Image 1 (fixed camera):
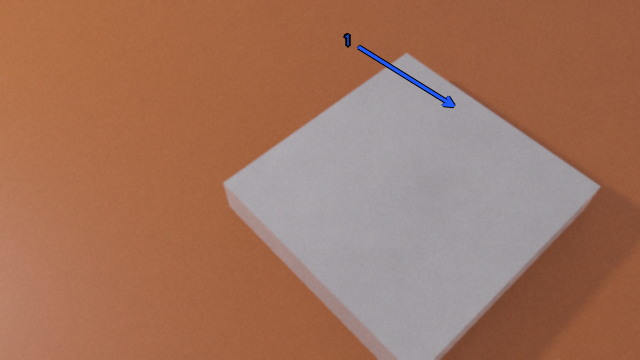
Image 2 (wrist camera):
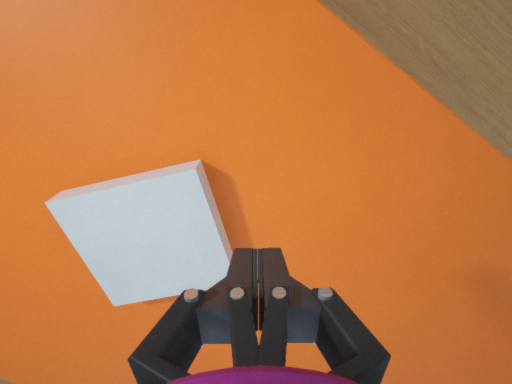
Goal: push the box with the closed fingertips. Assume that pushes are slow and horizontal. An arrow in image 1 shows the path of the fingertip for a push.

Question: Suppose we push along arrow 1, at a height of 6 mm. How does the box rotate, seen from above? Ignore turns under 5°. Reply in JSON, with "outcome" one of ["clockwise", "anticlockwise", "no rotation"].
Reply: {"outcome": "clockwise"}
